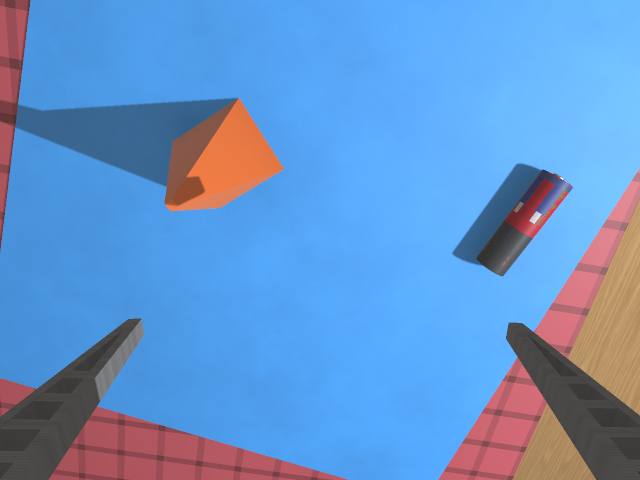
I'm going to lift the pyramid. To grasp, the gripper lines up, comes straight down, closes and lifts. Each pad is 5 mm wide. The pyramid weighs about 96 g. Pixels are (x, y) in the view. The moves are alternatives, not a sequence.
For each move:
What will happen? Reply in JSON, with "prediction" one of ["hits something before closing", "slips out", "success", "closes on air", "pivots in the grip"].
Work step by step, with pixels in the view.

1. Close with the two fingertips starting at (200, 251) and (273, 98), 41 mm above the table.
Way in: clear.
The fingers overlap it by 43 mm from their tips.
They meet a corner or a slope.
That's too steep for friction to hold.
Answer: {"prediction": "slips out"}

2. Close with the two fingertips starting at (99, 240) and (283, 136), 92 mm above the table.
Way in: clear.
The fingers overlap it by 20 mm from their tips.
Width at the pads: 12 mm
Once gripped, the pads press on it about 10° from head-on.
Weight: about 96 g
Center of mass: (218, 164), 0 mm horizontally from the middle of where it's gripped
The pads can hold that.
Answer: {"prediction": "success"}
